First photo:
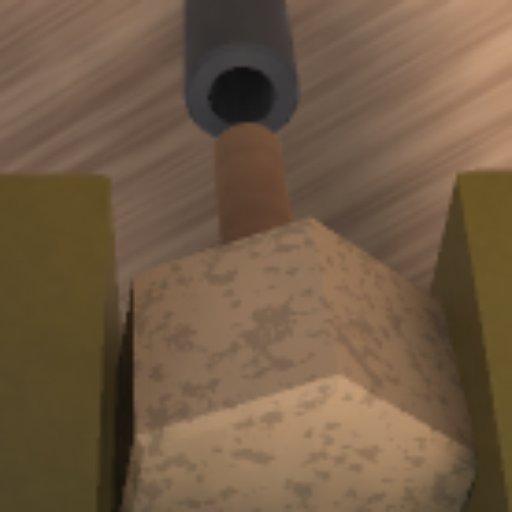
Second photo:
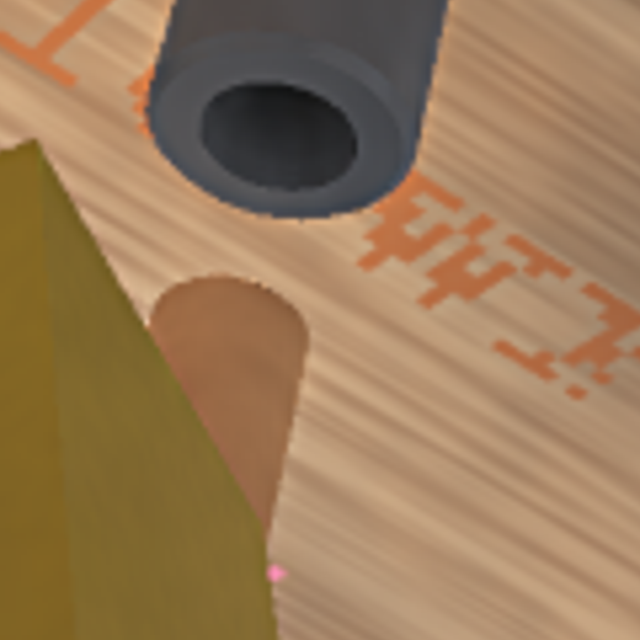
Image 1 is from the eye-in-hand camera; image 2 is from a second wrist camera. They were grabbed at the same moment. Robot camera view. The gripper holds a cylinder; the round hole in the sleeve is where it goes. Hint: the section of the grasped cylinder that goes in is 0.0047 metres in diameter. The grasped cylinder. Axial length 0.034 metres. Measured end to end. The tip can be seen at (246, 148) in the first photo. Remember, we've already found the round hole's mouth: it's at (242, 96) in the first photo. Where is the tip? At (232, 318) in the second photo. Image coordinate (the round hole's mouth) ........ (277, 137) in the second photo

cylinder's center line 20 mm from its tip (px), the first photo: (271, 342)
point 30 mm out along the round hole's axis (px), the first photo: (262, 366)
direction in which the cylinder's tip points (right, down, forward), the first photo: [-0.03, -0.48, 0.88]
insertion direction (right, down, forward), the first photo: [0.00, -0.46, 0.89]
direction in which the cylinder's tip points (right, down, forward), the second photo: [0.26, -0.74, 0.62]
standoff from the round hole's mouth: 7.3 mm
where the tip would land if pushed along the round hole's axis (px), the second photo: (277, 137)
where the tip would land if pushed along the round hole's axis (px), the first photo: (242, 96)
